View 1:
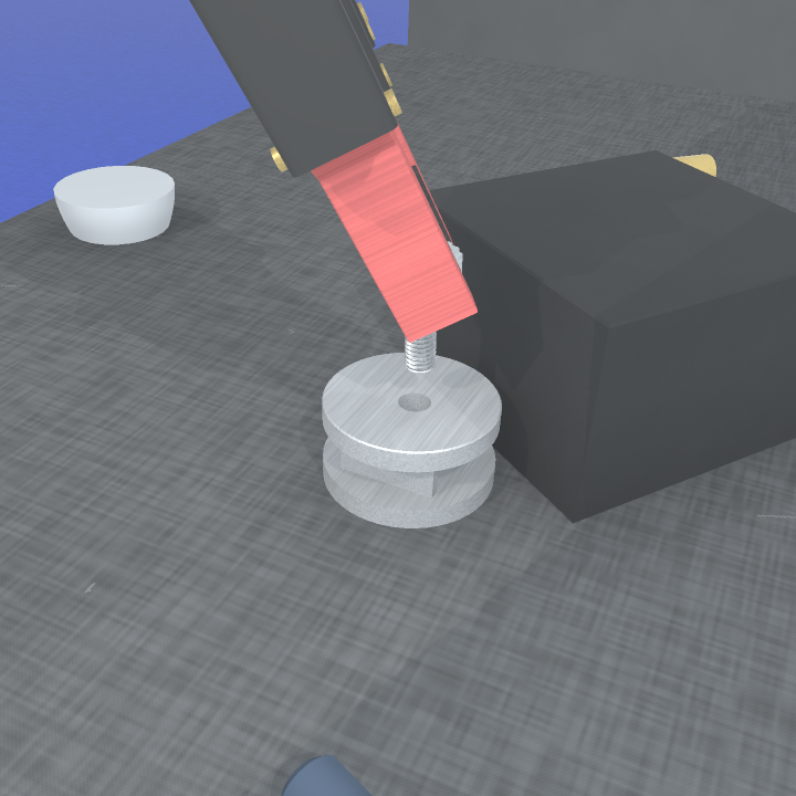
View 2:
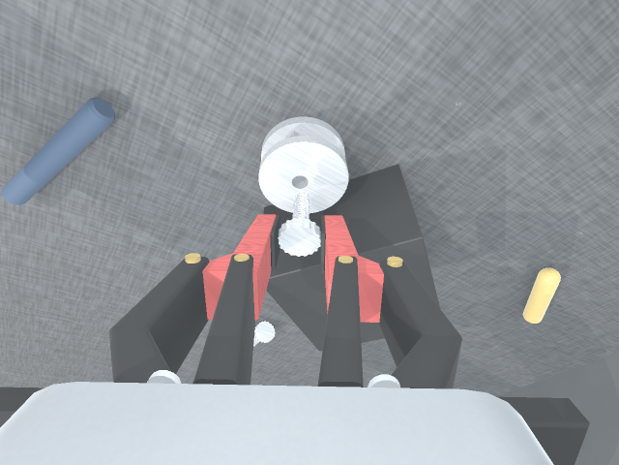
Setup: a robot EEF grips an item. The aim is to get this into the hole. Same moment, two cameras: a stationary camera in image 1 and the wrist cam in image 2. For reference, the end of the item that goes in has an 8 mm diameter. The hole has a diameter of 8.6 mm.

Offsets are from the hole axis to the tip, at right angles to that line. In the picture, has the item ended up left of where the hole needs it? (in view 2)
No
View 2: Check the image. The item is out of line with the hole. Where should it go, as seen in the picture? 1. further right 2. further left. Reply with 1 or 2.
2
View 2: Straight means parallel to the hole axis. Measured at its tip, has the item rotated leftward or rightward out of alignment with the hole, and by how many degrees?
Rightward, 2°
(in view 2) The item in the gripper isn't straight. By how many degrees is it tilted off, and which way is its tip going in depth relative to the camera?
2°, tip away from the camera
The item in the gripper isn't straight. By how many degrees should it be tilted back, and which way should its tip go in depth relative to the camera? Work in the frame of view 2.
2°, tip toward the camera
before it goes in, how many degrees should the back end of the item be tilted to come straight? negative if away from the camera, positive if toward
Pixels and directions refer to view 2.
-2°
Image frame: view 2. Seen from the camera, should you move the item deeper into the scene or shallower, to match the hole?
Shallower
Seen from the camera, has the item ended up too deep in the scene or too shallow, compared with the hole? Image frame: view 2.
Too deep
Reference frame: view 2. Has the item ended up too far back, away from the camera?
Yes
